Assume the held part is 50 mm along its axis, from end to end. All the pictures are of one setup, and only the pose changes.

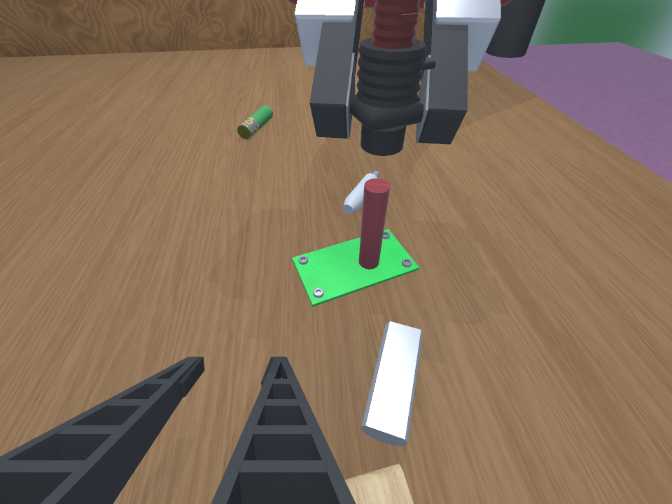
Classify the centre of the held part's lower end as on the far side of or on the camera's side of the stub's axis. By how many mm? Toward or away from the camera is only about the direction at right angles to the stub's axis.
0 mm

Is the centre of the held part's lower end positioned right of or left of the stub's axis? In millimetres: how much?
0 mm

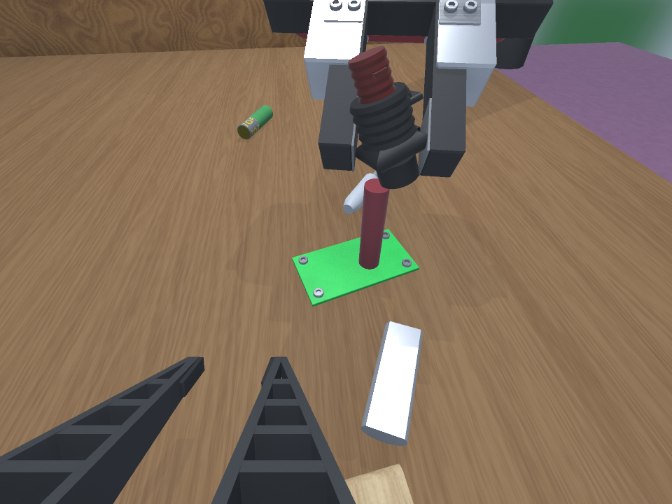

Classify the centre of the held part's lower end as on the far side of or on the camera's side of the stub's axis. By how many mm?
Camera's side, 1 mm

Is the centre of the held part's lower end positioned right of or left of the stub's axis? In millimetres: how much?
Right, 10 mm

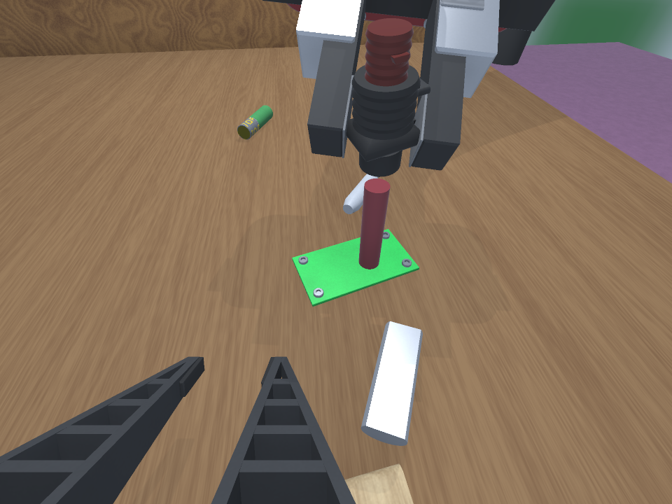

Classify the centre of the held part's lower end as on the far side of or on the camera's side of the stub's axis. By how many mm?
Camera's side, 2 mm

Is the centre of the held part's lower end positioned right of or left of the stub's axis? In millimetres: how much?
0 mm
